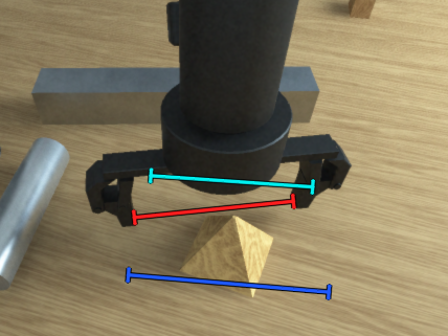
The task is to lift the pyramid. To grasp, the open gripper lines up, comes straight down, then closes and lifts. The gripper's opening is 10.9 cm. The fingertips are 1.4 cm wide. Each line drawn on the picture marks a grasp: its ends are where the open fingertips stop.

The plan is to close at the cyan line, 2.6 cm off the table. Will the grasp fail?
Yes.
